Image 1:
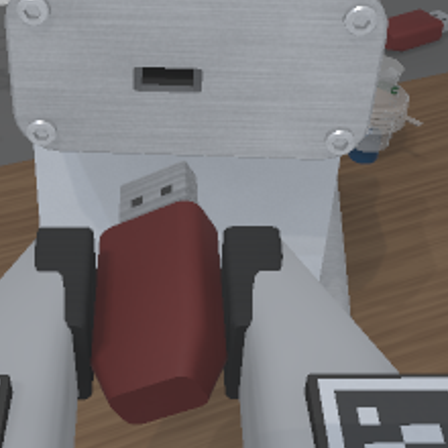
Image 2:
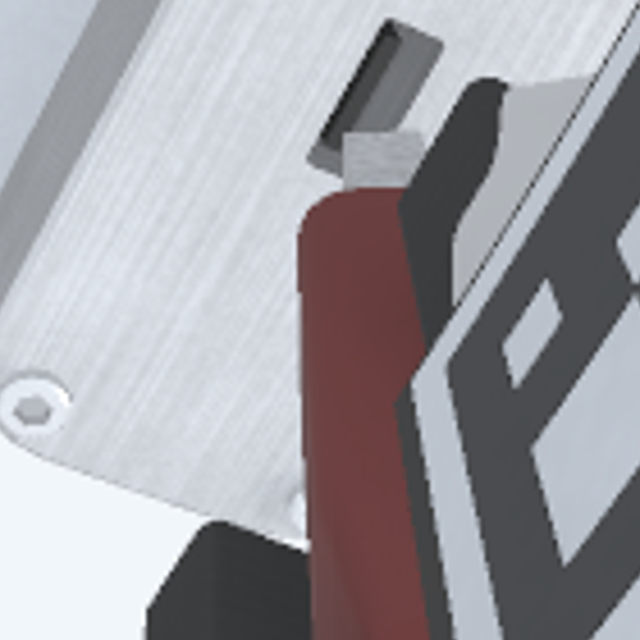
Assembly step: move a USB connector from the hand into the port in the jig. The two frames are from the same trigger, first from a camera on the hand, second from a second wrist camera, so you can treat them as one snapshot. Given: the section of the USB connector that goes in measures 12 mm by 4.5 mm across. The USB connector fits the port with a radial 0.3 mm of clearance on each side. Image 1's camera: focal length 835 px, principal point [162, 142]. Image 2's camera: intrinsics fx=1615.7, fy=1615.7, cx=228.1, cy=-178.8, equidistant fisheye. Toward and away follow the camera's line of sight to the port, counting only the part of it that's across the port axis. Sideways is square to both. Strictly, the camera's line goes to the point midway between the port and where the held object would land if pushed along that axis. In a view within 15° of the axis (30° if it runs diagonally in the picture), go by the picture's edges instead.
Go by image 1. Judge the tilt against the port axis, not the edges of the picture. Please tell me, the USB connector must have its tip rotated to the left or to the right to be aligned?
To the right.
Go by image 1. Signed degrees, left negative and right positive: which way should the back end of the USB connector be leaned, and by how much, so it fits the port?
-2.0°
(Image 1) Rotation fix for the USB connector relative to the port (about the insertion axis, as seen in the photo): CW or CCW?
CW
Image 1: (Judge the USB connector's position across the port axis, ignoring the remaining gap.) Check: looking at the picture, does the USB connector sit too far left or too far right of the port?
Too far left
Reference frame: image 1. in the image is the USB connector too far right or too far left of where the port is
too far left
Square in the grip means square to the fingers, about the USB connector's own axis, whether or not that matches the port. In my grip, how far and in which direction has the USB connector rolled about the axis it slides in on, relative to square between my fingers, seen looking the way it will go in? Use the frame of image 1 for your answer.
28.3° counterclockwise
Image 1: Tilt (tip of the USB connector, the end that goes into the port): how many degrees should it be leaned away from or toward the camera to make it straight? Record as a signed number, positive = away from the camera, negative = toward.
6.0°
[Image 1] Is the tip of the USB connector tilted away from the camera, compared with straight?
No
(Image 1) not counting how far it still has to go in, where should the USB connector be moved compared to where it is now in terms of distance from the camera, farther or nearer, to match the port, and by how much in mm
nearer, 5.2 mm
